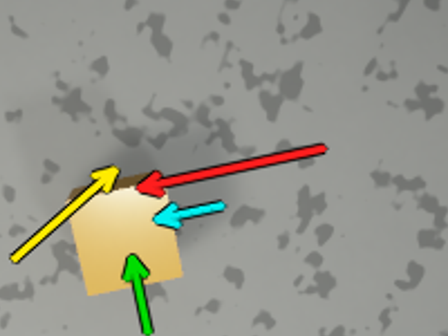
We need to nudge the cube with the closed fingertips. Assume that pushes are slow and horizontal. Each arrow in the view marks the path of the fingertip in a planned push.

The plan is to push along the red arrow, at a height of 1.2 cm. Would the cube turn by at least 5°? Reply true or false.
true
